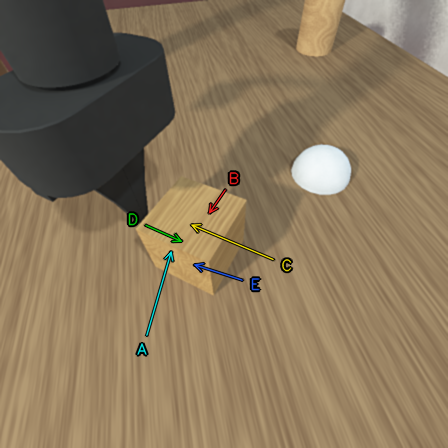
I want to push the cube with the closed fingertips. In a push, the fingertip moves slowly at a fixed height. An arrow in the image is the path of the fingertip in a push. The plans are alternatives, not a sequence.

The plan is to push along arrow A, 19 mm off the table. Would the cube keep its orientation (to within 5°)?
No

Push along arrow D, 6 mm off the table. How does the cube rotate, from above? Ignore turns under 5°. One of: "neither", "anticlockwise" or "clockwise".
neither

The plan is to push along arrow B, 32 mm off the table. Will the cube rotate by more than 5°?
No.

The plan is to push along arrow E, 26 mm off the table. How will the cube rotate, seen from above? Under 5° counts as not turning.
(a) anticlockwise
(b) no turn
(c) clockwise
c
